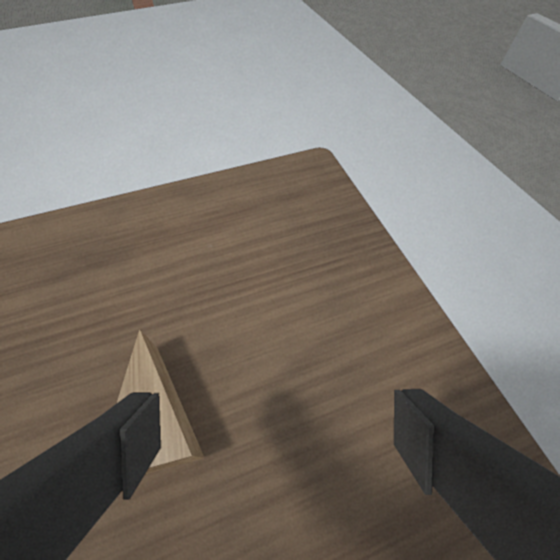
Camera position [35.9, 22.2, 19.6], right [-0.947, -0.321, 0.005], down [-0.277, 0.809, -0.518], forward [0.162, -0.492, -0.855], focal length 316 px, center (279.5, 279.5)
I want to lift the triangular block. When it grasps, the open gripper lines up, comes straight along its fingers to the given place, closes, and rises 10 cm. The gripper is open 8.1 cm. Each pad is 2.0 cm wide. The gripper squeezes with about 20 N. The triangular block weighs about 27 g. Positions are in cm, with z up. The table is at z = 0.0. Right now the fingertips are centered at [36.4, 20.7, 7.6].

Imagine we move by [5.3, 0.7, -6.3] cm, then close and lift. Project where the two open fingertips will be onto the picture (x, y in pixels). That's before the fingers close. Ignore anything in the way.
[103, 415] and [254, 413]

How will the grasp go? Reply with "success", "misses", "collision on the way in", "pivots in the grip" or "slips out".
success
